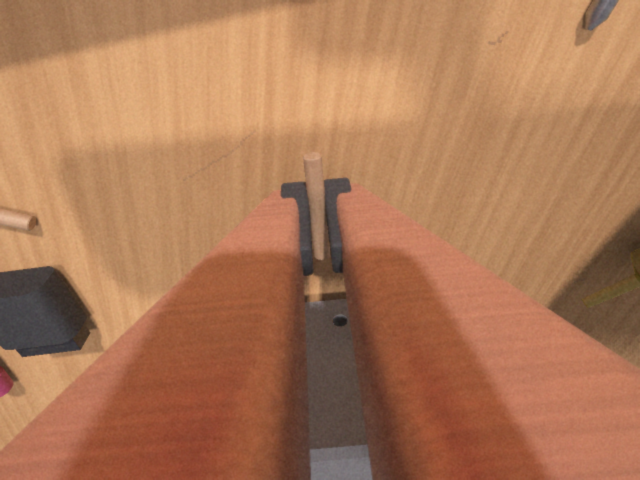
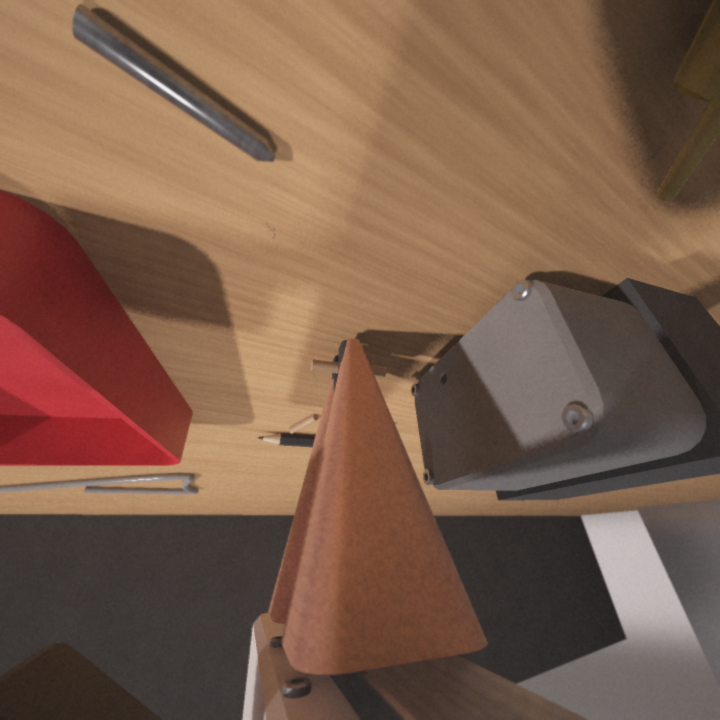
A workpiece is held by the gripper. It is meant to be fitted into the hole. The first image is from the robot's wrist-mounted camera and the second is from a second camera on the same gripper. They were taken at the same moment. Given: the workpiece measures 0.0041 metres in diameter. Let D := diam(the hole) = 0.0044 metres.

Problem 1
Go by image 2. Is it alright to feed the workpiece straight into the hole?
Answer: No. Move the workpiece 3.9 mm toward the camera. Then guide it straight in.
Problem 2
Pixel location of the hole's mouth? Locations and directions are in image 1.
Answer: (340, 320)
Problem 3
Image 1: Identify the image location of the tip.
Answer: (322, 255)
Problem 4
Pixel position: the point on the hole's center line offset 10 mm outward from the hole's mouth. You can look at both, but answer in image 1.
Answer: (338, 295)
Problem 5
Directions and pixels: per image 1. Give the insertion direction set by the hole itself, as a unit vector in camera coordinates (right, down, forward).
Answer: [0.07, 0.81, 0.58]
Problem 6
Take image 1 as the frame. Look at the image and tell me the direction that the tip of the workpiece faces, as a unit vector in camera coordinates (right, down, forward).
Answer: [0.08, 0.80, 0.59]
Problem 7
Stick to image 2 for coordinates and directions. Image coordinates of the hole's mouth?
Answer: (443, 378)
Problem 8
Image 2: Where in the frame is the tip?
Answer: (384, 372)
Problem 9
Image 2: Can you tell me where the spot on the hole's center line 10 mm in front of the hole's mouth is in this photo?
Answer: (420, 375)
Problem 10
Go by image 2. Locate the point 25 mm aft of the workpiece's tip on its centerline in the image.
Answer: (320, 366)
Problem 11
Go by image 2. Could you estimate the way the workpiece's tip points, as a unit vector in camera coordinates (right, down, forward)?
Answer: [0.95, 0.11, 0.29]
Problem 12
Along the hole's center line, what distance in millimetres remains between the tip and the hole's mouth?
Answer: 23.4 mm
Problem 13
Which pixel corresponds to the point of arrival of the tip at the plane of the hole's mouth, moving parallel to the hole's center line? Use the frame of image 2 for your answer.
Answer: (438, 379)
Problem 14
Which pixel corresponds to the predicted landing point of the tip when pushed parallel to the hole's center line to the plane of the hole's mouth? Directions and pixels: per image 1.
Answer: (327, 317)
